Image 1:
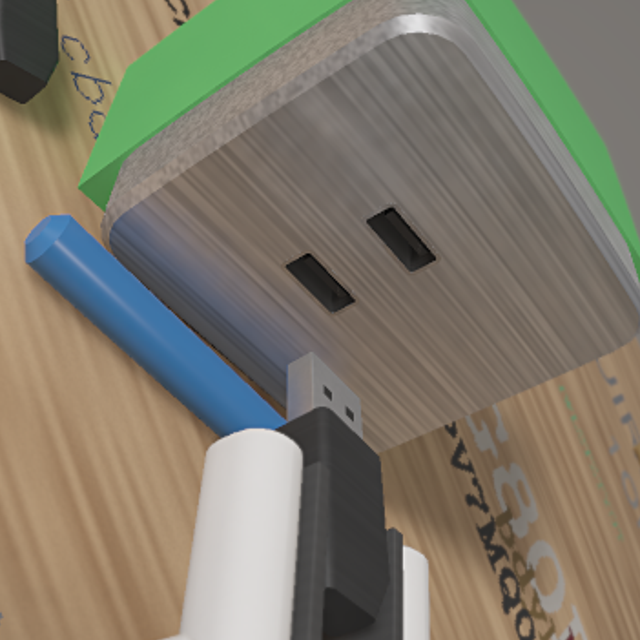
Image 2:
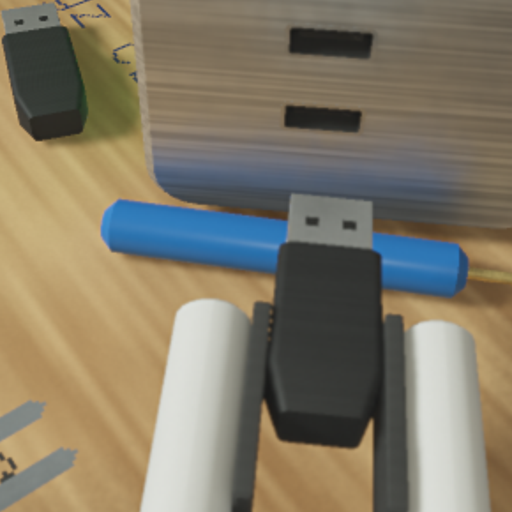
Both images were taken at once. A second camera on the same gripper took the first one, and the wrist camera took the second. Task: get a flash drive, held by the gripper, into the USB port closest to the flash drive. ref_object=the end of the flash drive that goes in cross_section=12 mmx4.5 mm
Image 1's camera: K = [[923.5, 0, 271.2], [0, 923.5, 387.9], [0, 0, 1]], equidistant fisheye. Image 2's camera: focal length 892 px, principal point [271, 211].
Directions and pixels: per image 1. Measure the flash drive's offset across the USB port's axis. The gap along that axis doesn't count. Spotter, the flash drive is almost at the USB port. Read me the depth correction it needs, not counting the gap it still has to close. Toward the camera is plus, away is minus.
+1.4 mm
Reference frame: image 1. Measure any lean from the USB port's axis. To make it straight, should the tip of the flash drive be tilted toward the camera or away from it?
The tip should be tilted 3.3° toward the camera.
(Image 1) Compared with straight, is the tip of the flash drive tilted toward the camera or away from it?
The tip is tilted 3.3° away from the camera.
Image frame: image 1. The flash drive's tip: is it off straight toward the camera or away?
Away, by 3.3°.
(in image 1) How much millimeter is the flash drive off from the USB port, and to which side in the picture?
1.3 mm to the right
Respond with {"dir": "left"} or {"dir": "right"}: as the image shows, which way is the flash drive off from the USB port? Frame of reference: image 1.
{"dir": "right"}
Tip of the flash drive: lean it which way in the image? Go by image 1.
Right
